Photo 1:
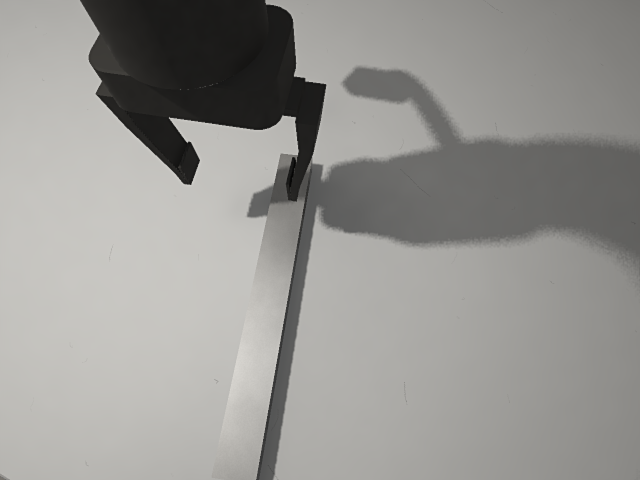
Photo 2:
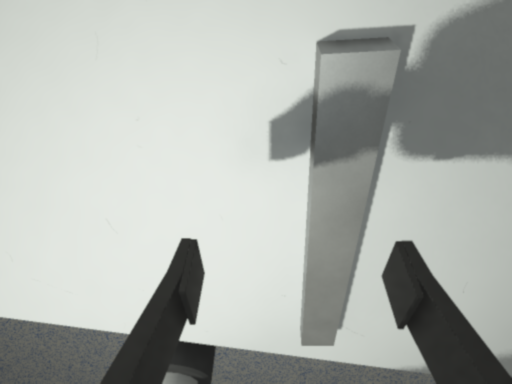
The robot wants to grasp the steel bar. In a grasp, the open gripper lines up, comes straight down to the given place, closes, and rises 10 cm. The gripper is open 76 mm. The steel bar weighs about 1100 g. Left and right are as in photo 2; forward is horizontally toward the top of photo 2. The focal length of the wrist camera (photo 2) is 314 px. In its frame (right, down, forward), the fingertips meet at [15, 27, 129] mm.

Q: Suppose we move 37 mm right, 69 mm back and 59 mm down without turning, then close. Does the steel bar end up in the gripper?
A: Yes

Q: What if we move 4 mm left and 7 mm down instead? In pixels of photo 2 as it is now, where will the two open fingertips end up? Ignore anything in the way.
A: [195, 243] and [373, 245]

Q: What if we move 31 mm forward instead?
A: [191, 201] and [413, 202]

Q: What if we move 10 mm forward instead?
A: [198, 240] and [394, 242]

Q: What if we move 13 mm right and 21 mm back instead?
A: [235, 286] and [404, 288]
